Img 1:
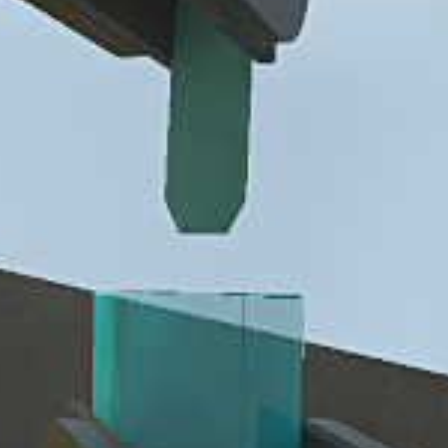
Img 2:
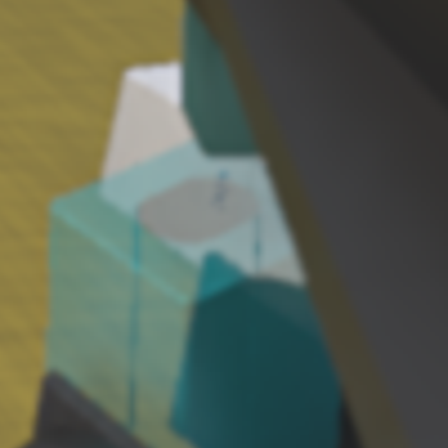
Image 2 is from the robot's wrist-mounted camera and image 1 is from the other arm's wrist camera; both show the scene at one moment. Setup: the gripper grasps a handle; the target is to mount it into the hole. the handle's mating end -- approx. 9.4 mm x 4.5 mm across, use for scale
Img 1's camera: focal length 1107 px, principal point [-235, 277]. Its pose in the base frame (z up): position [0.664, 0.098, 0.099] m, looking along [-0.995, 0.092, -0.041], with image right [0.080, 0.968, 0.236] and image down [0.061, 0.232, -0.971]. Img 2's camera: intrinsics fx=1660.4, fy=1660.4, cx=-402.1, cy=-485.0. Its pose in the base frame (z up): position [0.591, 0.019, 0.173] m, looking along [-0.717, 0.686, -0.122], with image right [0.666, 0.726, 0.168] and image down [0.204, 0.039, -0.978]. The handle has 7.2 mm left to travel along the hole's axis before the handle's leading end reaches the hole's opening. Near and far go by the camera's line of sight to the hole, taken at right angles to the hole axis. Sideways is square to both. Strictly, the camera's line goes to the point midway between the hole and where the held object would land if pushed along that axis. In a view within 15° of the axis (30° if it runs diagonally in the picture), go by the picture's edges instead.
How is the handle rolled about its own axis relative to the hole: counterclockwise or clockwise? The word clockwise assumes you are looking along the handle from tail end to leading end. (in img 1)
clockwise

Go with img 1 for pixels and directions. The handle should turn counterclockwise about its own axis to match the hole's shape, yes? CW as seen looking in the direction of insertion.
yes

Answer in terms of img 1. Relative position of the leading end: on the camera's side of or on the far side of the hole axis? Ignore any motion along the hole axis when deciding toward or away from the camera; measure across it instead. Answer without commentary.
camera's side

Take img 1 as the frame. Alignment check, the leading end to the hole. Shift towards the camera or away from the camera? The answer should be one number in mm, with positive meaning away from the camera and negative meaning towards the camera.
2.8

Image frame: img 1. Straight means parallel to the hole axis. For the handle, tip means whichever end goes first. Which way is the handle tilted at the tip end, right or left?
Left

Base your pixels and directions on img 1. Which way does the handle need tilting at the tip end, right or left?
Right

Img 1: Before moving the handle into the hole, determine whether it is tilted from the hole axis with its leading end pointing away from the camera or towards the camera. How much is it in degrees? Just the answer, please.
towards, 2°
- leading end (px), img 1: [202, 233]
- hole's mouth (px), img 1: [192, 293]
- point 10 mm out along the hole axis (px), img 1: [193, 212]
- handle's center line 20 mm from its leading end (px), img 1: [211, 68]
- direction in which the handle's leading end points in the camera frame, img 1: [-0.06, 1.00, -0.04]
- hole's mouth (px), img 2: [198, 209]
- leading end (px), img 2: [232, 151]
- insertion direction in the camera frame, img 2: [0.04, 0.98, 0.20]
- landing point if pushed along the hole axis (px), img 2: [229, 225]
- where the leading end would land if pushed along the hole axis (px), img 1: [202, 293]
